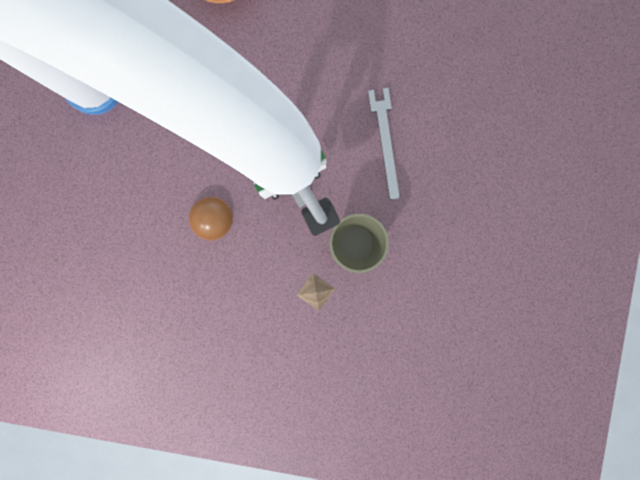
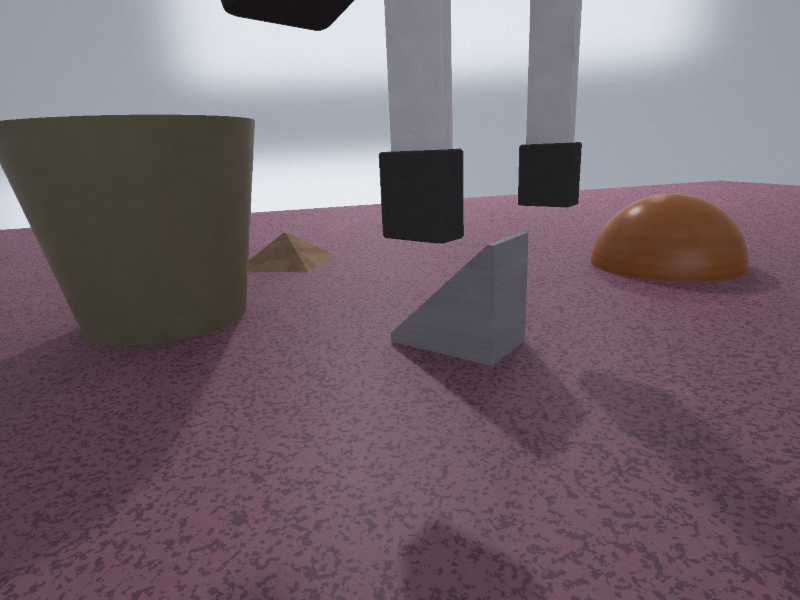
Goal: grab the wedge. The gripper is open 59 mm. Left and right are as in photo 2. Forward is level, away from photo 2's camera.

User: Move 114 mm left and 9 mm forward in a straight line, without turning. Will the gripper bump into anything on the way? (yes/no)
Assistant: yes
